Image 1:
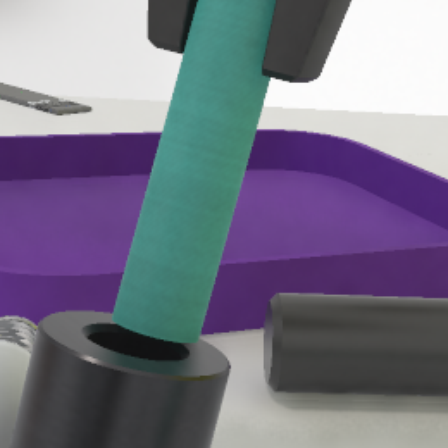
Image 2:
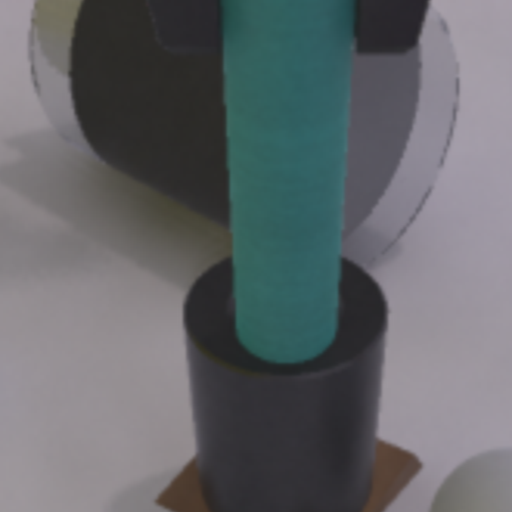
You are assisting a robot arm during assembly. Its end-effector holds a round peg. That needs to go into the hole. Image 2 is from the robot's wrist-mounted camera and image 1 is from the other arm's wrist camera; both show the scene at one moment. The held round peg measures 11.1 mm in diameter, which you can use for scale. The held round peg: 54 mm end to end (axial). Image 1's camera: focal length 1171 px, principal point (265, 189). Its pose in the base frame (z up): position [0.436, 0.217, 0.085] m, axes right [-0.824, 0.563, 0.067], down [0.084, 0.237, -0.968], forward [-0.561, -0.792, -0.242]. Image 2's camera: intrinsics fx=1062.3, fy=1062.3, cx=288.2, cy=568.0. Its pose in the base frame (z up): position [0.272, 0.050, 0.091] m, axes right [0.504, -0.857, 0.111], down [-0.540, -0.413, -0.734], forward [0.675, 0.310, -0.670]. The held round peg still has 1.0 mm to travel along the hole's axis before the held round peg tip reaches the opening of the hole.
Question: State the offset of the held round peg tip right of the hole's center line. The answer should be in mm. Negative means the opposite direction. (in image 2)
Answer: 0
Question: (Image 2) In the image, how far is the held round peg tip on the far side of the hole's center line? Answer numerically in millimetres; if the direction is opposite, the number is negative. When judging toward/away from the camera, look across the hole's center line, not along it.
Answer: -5
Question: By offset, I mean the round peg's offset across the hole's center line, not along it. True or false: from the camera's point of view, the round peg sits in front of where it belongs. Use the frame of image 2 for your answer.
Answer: True
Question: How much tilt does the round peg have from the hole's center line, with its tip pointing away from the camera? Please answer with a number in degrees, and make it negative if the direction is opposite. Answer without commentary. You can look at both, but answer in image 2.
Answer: 4
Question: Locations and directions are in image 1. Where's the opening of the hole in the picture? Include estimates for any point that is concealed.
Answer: (136, 341)
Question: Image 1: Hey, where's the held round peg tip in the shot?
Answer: (155, 329)
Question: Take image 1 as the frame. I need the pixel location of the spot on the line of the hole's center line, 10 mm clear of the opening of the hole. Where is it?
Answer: (155, 262)
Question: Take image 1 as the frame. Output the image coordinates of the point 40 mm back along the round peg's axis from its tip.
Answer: (240, 17)
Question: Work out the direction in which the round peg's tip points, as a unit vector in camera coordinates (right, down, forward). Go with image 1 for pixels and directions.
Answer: [-0.27, 0.96, 0.04]
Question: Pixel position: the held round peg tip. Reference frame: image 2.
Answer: (286, 326)
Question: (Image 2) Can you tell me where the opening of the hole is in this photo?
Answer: (285, 306)
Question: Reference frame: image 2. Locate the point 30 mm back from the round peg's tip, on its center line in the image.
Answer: (287, 76)
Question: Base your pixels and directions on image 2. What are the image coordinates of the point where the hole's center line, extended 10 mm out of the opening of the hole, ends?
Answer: (285, 232)
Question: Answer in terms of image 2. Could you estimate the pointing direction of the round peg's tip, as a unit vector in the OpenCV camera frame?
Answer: [-0.01, 0.54, 0.84]
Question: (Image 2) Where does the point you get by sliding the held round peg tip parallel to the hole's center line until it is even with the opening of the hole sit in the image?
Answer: (286, 332)
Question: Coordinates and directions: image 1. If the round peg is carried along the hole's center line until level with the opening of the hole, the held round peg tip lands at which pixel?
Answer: (153, 336)
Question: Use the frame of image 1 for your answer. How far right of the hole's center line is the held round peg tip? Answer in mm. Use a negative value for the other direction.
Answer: 2
